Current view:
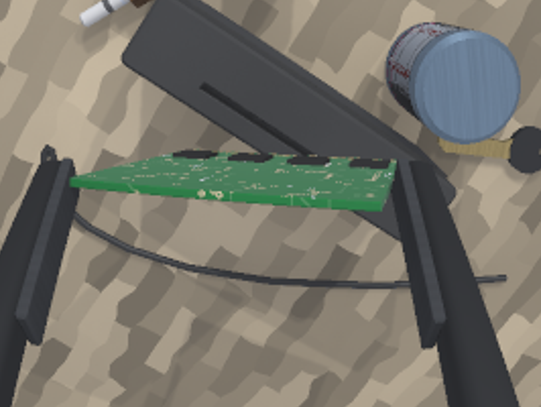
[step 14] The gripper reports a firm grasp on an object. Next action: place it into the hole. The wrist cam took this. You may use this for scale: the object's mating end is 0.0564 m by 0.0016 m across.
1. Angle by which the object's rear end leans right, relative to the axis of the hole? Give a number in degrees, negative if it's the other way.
-14
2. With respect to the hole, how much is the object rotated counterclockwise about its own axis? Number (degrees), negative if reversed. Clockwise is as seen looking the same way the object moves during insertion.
34
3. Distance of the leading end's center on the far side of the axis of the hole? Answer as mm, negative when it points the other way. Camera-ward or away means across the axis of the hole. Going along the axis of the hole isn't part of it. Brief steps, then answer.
Leading end at (290, 157), hole at (290, 143)
Gap along the axis ≈ 10.2 mm
Pushed straight in, it lands at (288, 147)
Its miss has a component of 3.4 px away from the camera
Scale that way ≈ 3.56 px/mm
Offset = 3.4 / 3.56 = 1.0 mm
So: 1.0
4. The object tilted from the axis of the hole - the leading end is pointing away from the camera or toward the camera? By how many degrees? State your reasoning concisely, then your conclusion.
Leading end at (290, 157)
50 mm back along its center line: (227, 187)
If it were straight, that would be at (309, 233)
The difference has a component of 59.7 px toward the camera
At about 5.22 px/mm, that's 59.7 / 5.22 = 11.4 mm
Its rear end leans asin(11.4 / 50) = 13° that way, so its leading end points away from the camera
So: away, 13°
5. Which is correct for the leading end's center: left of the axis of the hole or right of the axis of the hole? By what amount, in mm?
left, 0.9 mm
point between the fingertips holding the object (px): (233, 175)
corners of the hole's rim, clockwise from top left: (205, 84), (373, 193), (369, 198), (201, 90)
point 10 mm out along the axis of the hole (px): (292, 153)
